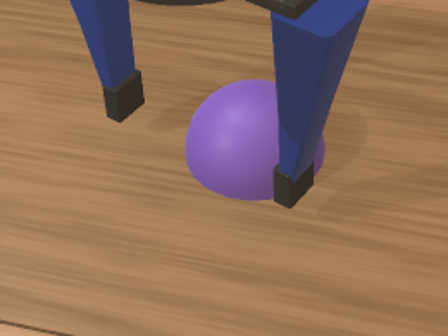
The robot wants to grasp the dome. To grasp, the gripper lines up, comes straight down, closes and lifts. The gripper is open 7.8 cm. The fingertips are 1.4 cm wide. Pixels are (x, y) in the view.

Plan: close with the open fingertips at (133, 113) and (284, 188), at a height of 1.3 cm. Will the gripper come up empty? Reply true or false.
true
